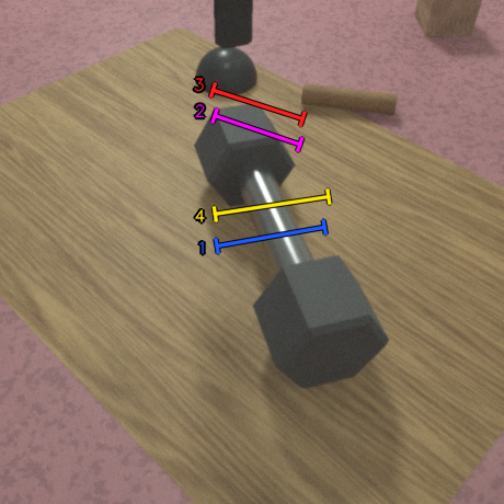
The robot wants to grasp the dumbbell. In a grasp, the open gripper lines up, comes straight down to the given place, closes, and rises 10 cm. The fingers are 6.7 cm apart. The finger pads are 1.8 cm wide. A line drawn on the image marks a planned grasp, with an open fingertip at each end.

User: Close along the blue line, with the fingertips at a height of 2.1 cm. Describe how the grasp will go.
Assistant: It's held firmly, and lifts cleanly.
